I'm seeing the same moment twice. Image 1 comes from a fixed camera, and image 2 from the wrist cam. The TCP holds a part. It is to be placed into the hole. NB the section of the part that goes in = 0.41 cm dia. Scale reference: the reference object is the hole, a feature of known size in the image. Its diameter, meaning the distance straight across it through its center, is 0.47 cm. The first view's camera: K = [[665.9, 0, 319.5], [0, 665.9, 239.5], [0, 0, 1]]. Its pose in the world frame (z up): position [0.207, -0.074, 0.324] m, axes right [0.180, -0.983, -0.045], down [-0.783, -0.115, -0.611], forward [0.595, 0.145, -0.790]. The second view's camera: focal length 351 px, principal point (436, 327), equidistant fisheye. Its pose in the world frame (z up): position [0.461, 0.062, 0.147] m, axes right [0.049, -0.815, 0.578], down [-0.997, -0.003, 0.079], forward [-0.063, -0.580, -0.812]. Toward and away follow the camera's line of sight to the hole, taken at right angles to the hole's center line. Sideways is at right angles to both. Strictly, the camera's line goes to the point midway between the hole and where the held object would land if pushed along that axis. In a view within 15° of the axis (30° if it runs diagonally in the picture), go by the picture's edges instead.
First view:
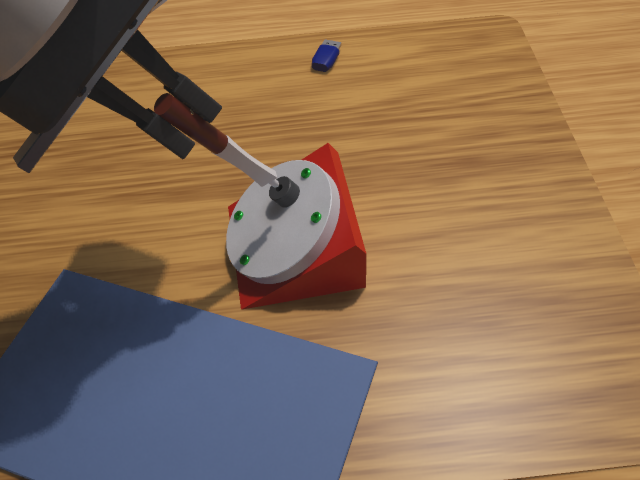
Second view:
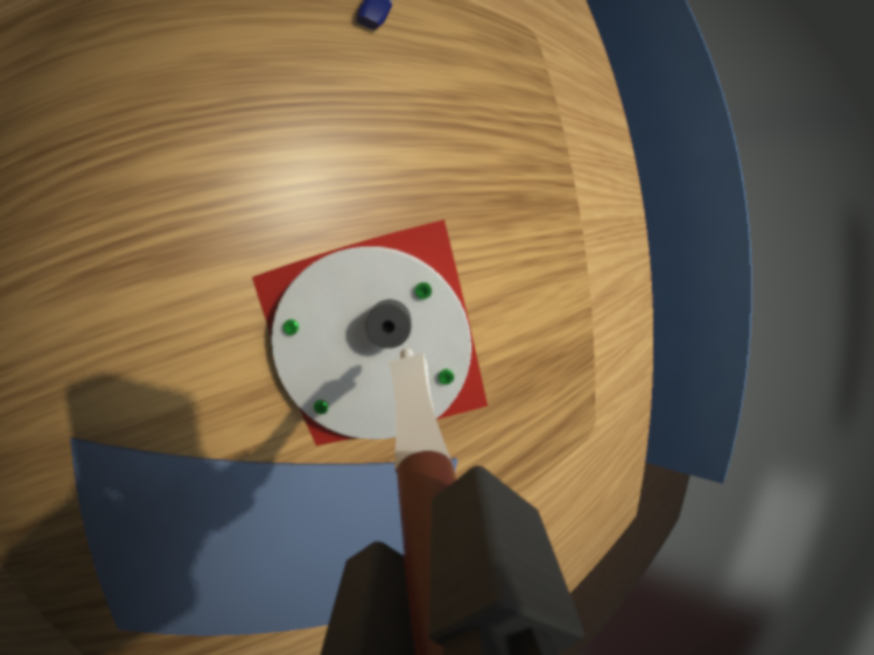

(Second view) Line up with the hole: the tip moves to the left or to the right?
left
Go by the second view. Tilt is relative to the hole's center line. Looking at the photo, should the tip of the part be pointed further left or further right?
It should be pointed further right.
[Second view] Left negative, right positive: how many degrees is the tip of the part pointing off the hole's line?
-5°
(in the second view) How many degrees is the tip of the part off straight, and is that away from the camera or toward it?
7°, toward the camera
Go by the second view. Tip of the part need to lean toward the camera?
No
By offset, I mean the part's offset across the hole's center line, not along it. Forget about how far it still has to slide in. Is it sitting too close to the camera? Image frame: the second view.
No
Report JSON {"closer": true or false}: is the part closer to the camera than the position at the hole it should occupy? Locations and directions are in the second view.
{"closer": false}
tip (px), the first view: (277, 185)
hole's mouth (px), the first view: (279, 187)
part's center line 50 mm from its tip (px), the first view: (221, 145)
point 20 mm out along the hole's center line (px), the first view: (257, 170)
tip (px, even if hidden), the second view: (406, 351)
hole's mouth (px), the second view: (388, 326)
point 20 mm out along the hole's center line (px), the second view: (384, 344)
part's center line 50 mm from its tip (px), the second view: (424, 465)
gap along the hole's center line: 9 mm
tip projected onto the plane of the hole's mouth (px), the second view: (406, 343)
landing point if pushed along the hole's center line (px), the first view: (287, 193)
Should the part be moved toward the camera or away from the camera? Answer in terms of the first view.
away from the camera
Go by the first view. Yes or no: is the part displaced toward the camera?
Yes
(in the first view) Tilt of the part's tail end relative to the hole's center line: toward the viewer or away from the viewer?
toward
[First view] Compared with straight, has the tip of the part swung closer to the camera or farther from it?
farther
